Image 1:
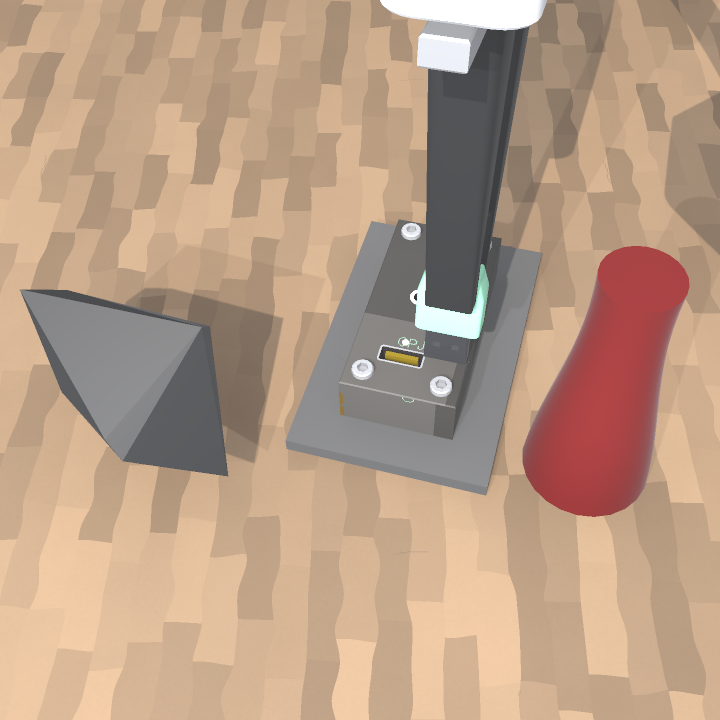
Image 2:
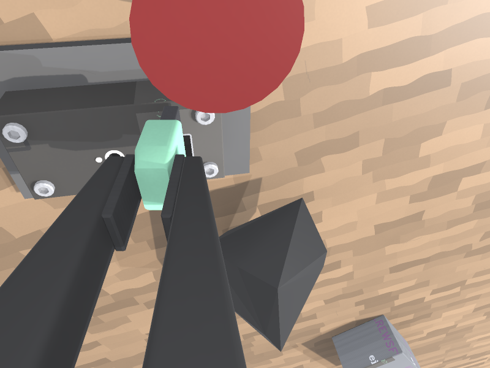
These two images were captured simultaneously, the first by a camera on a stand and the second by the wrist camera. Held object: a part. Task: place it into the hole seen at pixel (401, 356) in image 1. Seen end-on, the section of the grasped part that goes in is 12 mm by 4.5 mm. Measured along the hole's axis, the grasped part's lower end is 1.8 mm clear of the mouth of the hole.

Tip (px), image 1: (445, 355)
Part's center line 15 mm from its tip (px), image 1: (450, 315)
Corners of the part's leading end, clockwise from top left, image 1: (426, 346), (468, 355), (465, 365), (423, 356)
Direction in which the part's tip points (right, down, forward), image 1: [-0.02, 0.74, 0.68]
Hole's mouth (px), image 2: (184, 150)
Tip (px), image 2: (174, 122)
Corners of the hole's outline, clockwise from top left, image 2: (175, 136), (189, 134), (193, 163), (180, 165)
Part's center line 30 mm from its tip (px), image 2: (156, 187)
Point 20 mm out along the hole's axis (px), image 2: (188, 189)
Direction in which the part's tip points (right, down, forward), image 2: [0.00, -0.67, 0.74]
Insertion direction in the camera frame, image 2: [-0.17, -0.66, 0.73]
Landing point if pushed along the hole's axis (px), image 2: (173, 119)
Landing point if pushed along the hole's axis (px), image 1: (445, 359)

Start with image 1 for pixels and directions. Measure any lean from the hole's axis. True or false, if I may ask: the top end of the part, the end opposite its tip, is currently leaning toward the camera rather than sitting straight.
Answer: False

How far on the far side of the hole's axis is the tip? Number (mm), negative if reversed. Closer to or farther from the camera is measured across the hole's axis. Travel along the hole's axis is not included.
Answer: -0.3

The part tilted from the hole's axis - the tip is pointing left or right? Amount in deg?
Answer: Left, 1 degree

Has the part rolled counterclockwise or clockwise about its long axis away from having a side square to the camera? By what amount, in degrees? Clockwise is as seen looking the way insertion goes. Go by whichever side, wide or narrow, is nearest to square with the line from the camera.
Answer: Clockwise, 8 degrees

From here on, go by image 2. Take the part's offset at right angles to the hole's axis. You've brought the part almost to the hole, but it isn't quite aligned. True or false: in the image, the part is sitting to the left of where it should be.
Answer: True

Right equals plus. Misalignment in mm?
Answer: -2.9 mm

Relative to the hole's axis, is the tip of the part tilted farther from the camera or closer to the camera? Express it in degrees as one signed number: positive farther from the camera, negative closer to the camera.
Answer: -1

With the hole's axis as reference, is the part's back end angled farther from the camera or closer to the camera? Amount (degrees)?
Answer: Farther, 1 degree
